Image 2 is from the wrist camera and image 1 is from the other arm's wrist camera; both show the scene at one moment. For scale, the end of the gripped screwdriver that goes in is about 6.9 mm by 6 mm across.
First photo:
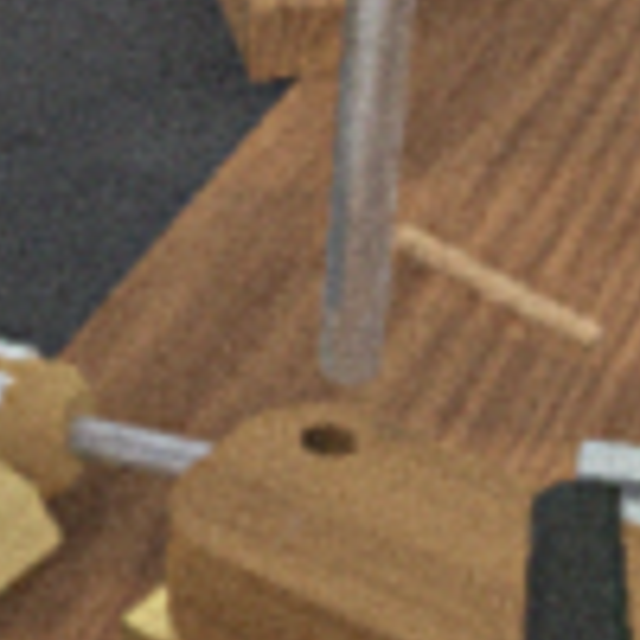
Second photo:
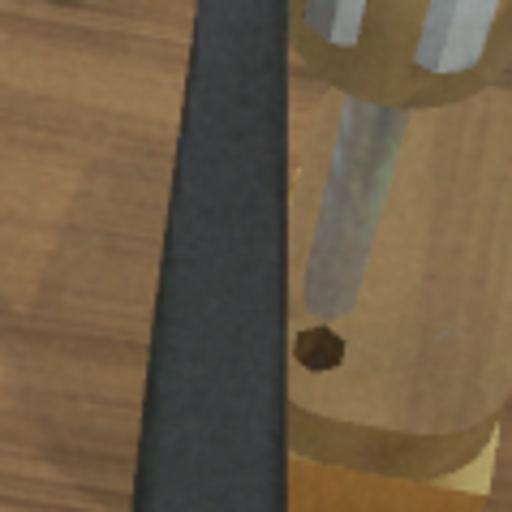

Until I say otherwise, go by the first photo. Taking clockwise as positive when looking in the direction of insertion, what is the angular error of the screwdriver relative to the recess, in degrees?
-18°
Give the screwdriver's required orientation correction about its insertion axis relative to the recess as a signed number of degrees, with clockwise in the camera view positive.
18°
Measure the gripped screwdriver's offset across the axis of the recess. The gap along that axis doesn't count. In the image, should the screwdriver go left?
Yes
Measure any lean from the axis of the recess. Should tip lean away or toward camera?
toward
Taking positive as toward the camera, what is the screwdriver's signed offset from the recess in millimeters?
+0.9 mm
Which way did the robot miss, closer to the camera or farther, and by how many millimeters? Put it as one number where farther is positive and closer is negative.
-0.9 mm
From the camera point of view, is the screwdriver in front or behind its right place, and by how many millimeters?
In front, 0.9 mm
